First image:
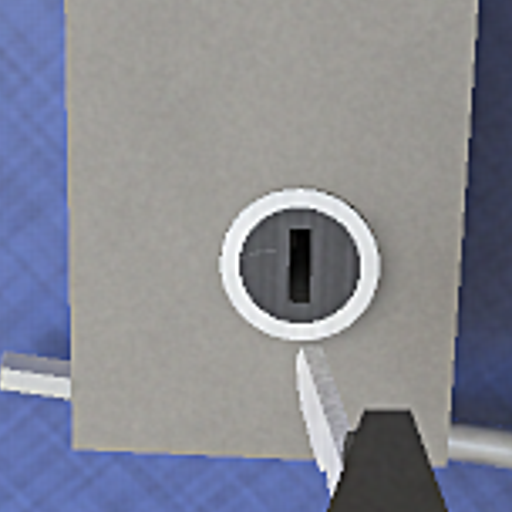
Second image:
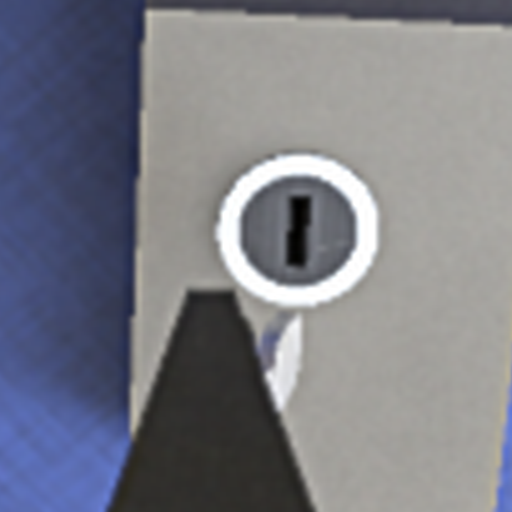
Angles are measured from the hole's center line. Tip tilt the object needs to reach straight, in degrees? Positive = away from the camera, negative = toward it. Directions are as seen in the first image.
+5°

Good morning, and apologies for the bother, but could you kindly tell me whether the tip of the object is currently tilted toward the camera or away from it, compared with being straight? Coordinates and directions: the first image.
Toward

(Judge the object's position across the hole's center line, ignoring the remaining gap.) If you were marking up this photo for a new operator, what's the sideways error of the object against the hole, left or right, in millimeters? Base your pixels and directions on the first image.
Right, 1.9 mm

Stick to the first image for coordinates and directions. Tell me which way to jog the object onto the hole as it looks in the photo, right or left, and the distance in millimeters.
Left, 1.9 millimeters

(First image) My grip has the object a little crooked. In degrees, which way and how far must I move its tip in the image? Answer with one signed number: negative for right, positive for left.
-11°
